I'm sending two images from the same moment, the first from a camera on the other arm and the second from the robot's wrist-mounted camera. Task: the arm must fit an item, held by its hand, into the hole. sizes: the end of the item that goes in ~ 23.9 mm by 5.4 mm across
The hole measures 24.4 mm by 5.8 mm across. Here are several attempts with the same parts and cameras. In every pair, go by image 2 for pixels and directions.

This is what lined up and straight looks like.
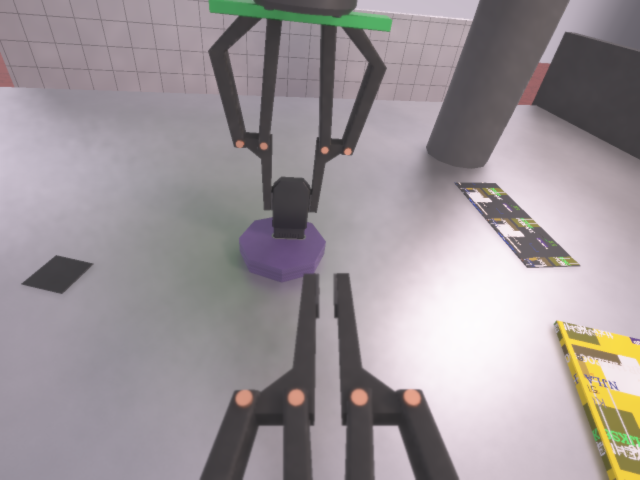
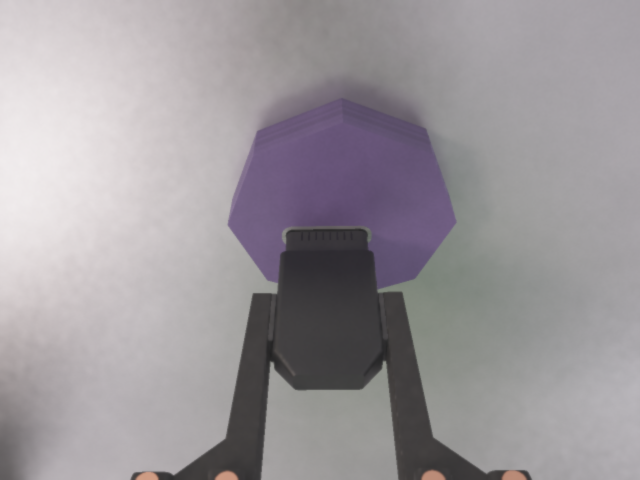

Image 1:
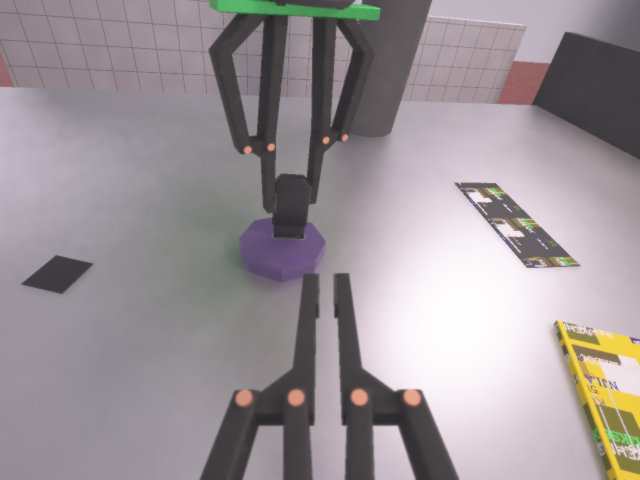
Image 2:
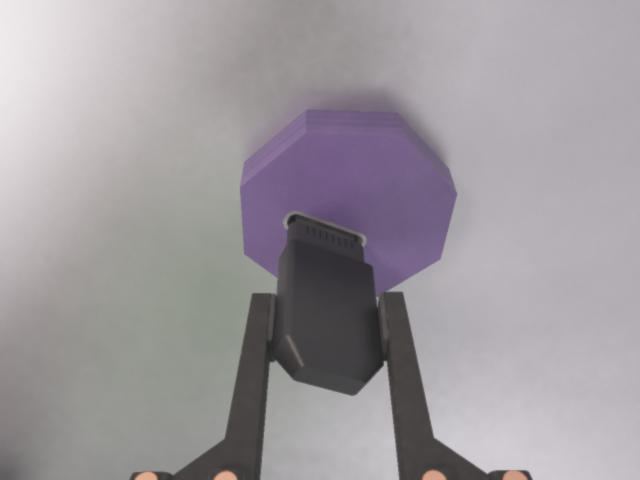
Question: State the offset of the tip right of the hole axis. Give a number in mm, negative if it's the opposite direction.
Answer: 0.0
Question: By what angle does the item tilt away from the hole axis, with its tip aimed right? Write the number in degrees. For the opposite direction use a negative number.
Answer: 0
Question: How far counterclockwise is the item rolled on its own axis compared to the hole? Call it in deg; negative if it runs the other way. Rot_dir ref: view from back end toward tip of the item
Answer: 0
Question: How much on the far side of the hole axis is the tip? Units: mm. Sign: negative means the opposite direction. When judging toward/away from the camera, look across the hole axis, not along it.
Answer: 0.0
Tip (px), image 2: [325, 238]
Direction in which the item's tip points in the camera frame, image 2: [0.00, -0.66, 0.75]

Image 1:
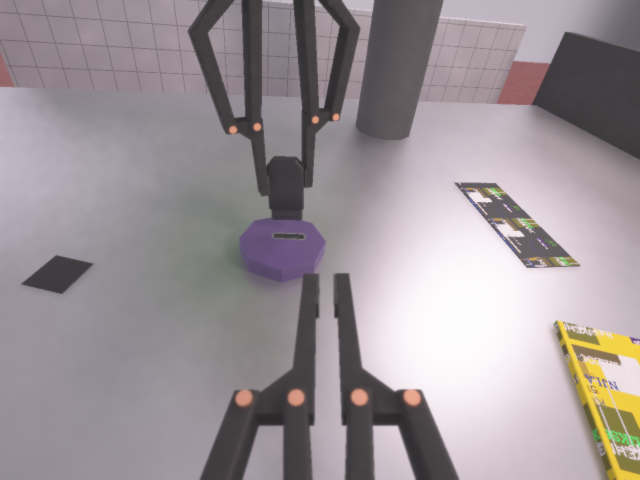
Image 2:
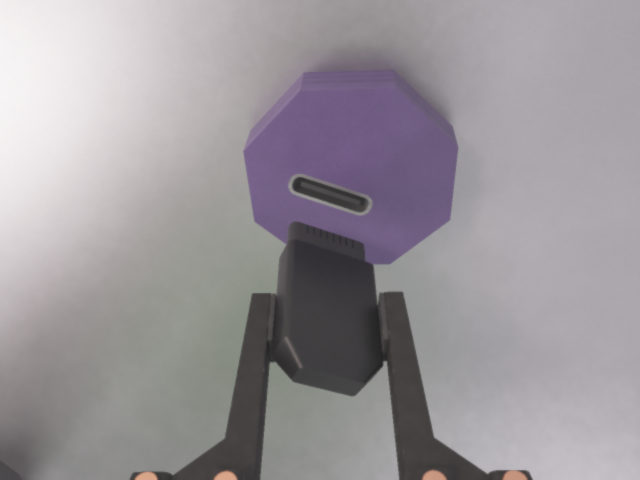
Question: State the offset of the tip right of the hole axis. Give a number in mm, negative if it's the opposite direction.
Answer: -0.1
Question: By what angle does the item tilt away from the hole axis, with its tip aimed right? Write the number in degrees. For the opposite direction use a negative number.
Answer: -4
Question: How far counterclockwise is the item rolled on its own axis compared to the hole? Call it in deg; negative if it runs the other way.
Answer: -4
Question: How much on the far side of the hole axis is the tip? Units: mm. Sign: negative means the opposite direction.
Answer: 7.1
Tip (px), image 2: [326, 237]
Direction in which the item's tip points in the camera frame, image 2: [0.00, -0.68, 0.74]
